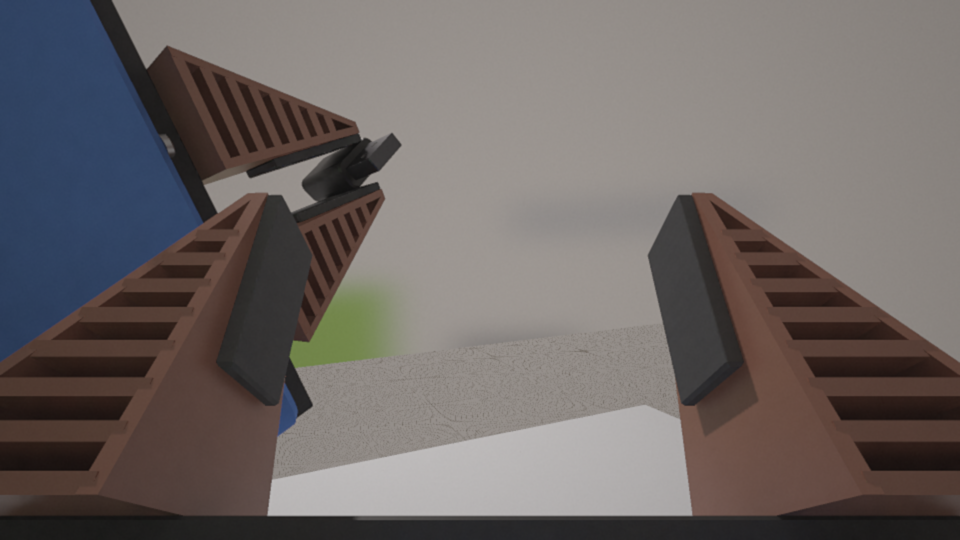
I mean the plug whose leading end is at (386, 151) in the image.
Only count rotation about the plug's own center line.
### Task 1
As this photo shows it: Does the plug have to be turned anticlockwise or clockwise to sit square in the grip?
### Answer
clockwise

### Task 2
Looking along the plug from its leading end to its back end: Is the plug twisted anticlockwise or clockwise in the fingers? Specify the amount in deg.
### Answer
anticlockwise, 22°

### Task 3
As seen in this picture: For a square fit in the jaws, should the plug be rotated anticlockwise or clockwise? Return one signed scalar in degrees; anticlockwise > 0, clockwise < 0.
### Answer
-22

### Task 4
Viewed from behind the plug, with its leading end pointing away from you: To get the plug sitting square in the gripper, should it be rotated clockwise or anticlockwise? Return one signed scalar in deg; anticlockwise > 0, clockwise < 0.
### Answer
22
